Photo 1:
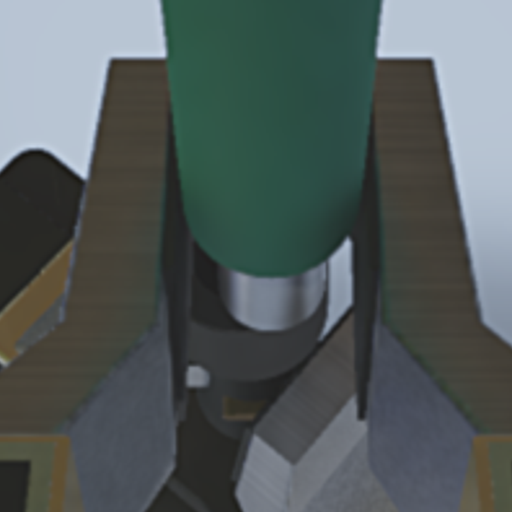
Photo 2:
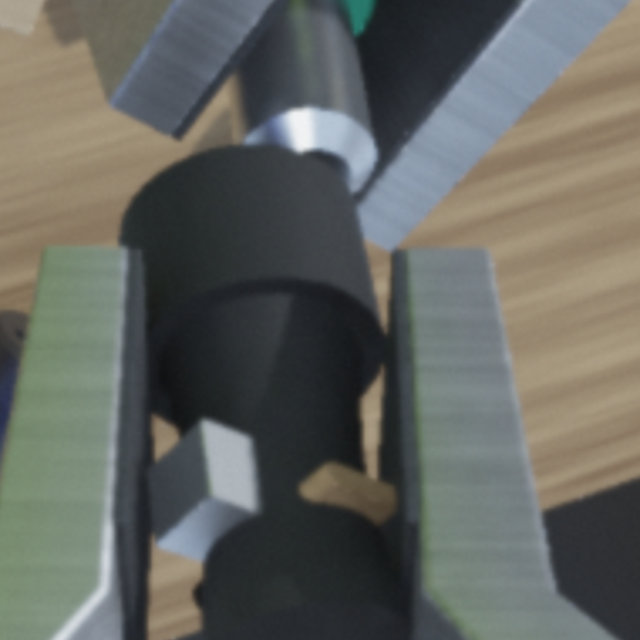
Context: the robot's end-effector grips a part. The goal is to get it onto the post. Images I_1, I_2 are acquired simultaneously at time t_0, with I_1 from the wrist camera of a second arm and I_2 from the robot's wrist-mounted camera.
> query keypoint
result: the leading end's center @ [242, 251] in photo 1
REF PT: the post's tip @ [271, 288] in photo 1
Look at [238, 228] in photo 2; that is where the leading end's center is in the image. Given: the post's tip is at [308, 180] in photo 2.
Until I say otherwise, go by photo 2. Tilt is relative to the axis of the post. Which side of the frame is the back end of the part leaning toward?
Right
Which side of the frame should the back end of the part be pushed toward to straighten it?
Left
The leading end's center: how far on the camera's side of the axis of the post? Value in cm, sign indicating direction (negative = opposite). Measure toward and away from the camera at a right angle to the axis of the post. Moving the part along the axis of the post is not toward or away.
-0.15
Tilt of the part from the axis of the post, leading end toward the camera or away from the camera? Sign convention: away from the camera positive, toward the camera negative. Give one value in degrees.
0.0
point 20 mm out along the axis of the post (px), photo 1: [271, 356]
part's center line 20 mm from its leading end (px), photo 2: [272, 434]
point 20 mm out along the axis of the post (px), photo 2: [338, 382]
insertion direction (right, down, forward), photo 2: [-0.10, -0.80, 0.59]
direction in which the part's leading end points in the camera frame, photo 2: [-0.14, -0.80, 0.59]
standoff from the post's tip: 0.26 cm
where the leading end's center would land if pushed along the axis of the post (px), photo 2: [235, 203]
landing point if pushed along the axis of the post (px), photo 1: [241, 241]
